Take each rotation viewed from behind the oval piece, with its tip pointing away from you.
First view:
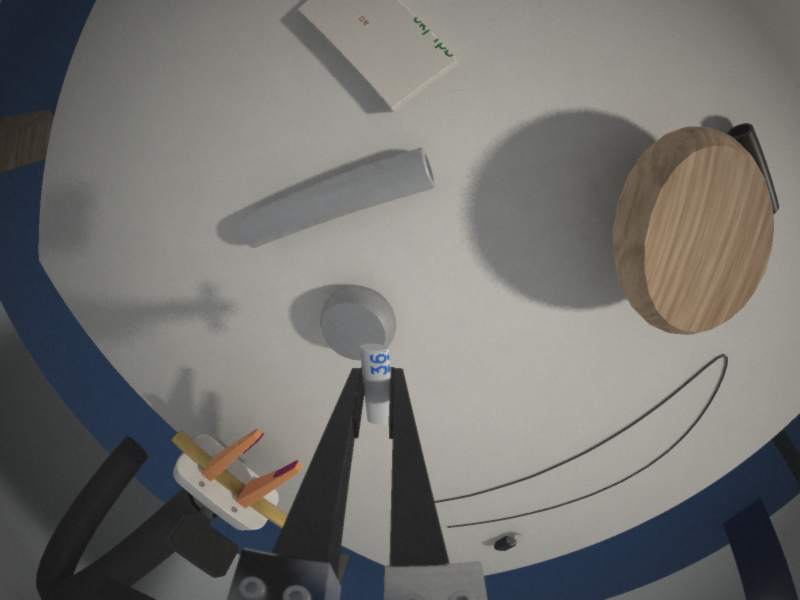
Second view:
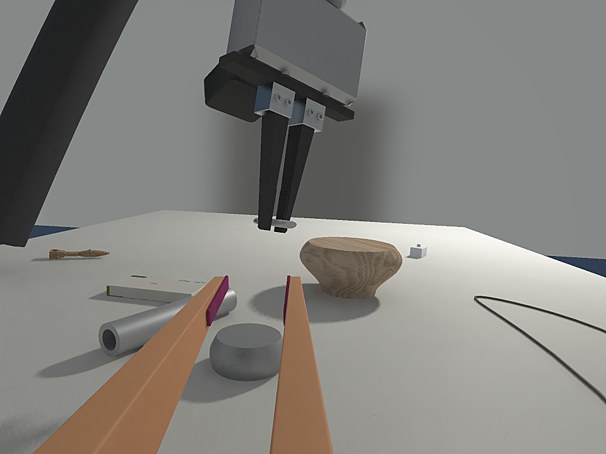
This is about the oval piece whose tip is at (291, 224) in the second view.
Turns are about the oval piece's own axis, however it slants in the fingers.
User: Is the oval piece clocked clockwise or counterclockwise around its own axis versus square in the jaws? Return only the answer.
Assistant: Clockwise

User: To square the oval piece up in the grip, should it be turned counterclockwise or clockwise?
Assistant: Counterclockwise
